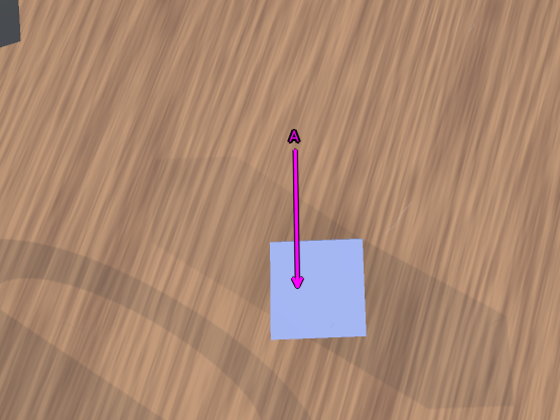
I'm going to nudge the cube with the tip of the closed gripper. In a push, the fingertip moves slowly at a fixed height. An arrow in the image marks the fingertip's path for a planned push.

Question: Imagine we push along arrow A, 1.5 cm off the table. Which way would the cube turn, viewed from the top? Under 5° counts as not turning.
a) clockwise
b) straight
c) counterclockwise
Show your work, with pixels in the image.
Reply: The push goes from [295, 150] to [297, 286].
In the image, it goes mostly down.
The center of mass is at [320, 284].
The push's line passes left of the center of mass.
Pushing down, left of the center of mass, turns it counterclockwise.
Answer: c
